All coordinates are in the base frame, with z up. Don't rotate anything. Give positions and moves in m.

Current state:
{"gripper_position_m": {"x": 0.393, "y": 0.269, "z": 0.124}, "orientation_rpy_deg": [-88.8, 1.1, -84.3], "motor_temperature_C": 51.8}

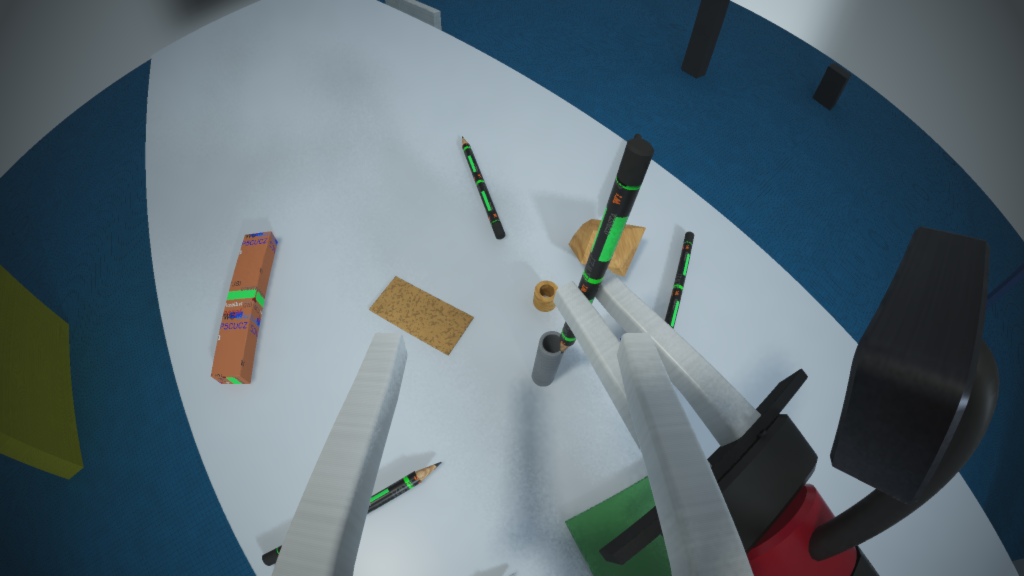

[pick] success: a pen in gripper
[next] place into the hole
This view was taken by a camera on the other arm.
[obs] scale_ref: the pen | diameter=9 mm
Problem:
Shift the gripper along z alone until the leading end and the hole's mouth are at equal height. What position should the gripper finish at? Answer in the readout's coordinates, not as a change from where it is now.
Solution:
{"x": 0.393, "y": 0.269, "z": 0.122}

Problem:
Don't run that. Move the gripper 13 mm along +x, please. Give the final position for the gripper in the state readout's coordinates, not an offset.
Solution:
{"x": 0.406, "y": 0.269, "z": 0.124}
